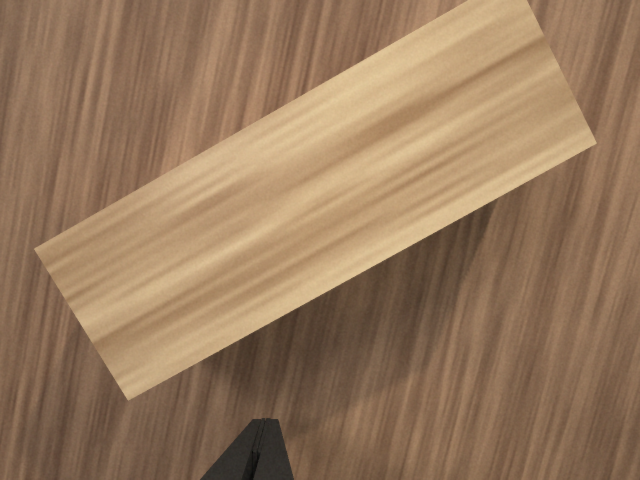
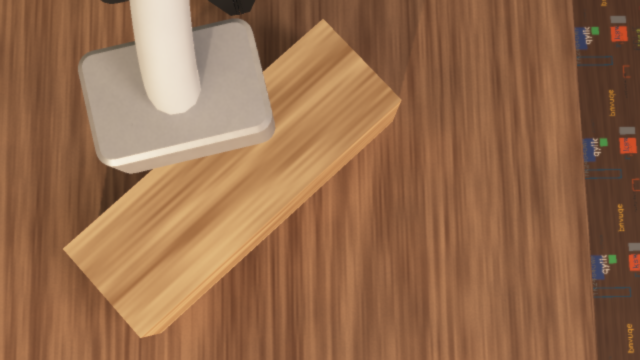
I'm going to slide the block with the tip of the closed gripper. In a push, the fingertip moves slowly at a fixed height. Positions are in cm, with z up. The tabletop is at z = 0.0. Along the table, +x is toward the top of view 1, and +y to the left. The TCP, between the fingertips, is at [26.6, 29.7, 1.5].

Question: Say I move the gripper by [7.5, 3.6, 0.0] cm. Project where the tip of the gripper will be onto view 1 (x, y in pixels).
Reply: [155, 218]

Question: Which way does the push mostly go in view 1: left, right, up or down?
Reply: up

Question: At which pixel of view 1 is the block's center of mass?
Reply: [313, 199]

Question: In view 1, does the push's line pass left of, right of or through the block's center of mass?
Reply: Left of it

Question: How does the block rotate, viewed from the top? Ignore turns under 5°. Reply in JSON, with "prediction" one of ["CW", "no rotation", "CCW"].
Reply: {"prediction": "CW"}
